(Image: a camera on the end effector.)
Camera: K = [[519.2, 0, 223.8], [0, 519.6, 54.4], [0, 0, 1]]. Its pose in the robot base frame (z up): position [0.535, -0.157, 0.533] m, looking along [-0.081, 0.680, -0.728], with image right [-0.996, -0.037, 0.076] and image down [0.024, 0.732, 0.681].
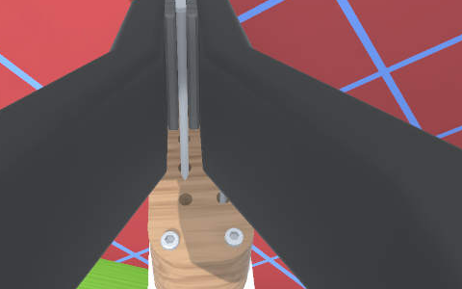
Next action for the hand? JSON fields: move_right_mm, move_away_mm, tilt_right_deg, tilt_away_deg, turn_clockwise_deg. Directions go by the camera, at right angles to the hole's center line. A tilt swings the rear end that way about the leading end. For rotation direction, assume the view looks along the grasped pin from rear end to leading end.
{"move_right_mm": 0.0, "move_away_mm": 0.9, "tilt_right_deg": 0, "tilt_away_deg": 0, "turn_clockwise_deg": 0}
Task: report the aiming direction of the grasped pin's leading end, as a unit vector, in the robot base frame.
[0.00, 1.00, 0.00]
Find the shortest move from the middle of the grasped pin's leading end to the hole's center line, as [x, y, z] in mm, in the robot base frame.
[0.0, 0.0, -0.9]
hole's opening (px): (185, 199)
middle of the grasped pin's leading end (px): (185, 180)
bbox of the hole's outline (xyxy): [178, 193, 192, 205]
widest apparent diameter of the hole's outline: 14 px
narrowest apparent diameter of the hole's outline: 12 px
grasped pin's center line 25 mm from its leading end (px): (183, 113)
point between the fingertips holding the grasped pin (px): (181, 43)
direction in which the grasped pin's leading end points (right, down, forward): [-0.04, 0.73, 0.68]
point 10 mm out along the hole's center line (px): (185, 177)
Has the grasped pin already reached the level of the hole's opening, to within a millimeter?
no
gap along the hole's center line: 10.1 mm
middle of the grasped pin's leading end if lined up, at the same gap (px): (185, 177)
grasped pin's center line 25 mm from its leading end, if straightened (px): (183, 113)
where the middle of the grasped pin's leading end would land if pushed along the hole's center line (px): (185, 202)
